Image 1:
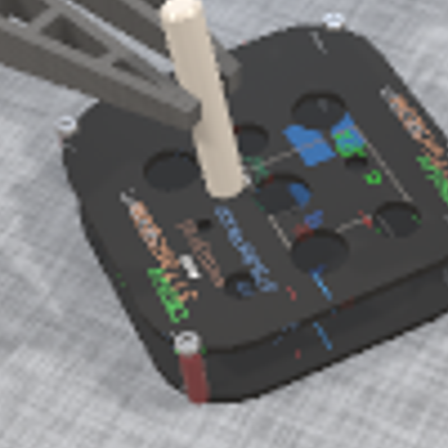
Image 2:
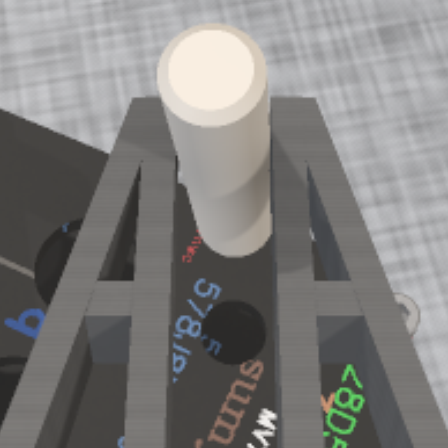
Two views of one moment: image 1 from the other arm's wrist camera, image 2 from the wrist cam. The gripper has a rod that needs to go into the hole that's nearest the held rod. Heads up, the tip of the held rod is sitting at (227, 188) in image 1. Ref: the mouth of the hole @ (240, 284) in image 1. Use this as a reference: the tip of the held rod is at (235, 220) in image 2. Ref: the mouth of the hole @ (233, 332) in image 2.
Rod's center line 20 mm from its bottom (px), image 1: (205, 103)

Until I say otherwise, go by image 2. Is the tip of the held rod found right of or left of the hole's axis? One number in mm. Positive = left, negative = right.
0.0
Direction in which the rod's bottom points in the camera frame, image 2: [0.05, 0.42, 0.91]
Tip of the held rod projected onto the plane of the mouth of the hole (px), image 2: (233, 332)
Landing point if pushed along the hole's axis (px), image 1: (240, 284)
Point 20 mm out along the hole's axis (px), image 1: (232, 224)
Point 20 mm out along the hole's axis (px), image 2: (234, 263)
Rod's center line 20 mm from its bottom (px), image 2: (225, 159)

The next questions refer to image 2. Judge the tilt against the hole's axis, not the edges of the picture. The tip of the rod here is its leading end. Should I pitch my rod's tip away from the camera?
No.

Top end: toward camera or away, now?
toward
